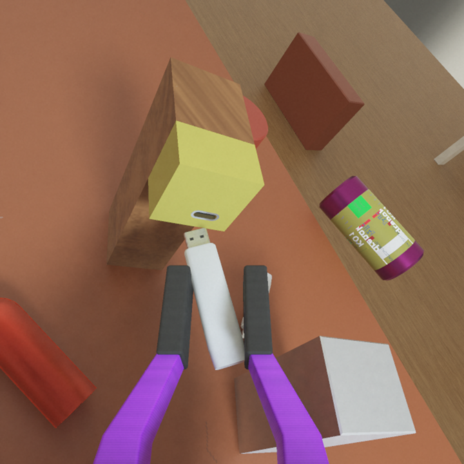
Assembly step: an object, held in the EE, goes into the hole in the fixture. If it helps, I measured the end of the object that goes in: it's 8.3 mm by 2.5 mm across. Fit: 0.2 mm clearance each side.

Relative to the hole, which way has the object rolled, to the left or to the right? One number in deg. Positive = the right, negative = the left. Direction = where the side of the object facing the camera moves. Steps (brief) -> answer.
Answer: Across its tip, its midline runs from (183,233) to (206,228)
Matched to the hole, that would run from (184,231) to (205,231)
So it's rolled about 28° to the left
=> -28

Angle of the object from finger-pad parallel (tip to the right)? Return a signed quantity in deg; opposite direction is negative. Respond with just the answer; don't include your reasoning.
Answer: -16

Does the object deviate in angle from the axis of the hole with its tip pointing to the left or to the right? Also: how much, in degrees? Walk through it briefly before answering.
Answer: Tip at (194,231)
30 mm back along its center line: (216,312)
If it were straight, that would be at (203,312)
The difference has a component of 13.6 px to the right
At about 3.2 px/mm, that's 13.6 / 3.2 = 4.2 mm
Its rear end leans asin(4.2 / 30) = 8° that way, so its tip points to the left
=> 8 deg left

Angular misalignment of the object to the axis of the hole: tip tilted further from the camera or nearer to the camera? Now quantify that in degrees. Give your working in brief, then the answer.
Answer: If it were straight, the object would be seen about 57° from end-on
It's seen about 62° from end-on
Its rear end leans 62 - 57 = 5° further from the camera, so its tip points nearer to the camera
=> 5 deg nearer

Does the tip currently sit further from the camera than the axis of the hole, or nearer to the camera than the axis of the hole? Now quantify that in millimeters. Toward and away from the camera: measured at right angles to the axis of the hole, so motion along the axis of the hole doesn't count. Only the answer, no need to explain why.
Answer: 5.9 mm further

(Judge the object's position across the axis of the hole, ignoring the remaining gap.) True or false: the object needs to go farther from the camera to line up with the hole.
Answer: False
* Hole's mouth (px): (205,215)
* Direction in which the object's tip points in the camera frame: [-0.28, -0.86, 0.43]
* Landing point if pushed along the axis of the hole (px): (194,226)
